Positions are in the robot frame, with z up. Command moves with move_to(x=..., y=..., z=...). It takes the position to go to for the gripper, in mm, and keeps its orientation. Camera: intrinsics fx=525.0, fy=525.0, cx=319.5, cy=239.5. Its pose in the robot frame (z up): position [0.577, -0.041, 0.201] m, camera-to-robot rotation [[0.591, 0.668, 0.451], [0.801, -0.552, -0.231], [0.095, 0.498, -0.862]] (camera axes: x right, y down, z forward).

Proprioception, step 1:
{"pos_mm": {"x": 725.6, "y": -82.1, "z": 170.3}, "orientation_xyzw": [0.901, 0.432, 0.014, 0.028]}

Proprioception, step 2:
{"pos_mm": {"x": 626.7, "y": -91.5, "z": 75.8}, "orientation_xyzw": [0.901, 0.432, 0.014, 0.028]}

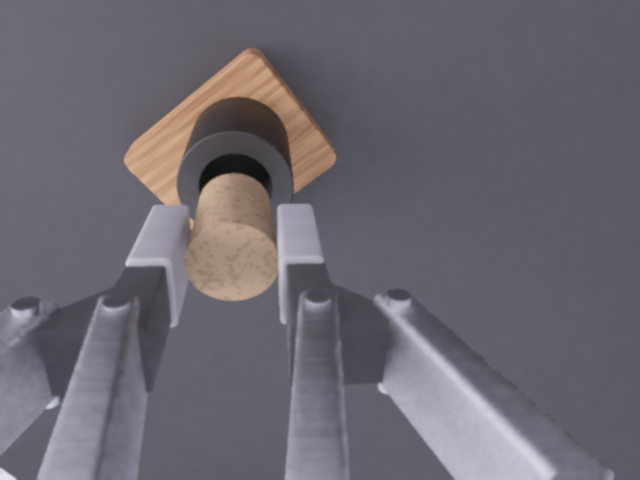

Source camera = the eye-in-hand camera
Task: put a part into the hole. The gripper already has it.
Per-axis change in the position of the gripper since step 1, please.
{"x": -98.9, "y": -9.4, "z": -94.5}
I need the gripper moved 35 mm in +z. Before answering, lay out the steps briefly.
Now at {"x": 626.7, "y": -91.5, "z": 75.8}
Move by {"x": 0.0, "y": 0.0, "z": 35.0}
x: 626.7 + 0.0 = 626.7
y: -91.5 + 0.0 = -91.5
z: 75.8 + 35.0 = 110.8
Answer: move_to(x=626.7, y=-91.5, z=110.8)
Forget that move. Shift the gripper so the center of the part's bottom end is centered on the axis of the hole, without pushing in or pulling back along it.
move_to(x=625.2, y=-90.4, z=75.8)
